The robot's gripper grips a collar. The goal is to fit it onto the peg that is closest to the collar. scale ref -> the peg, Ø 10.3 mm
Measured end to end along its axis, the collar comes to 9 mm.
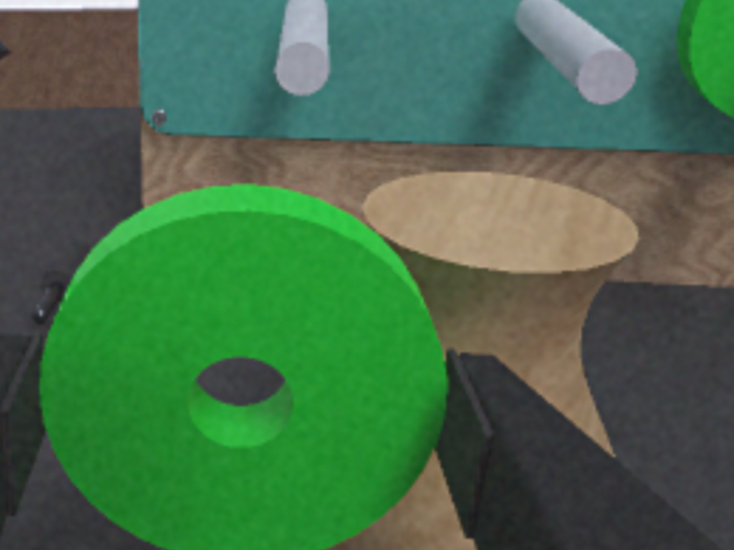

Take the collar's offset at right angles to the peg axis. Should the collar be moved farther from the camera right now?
No
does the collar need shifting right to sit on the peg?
yes
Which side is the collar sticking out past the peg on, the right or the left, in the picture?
left
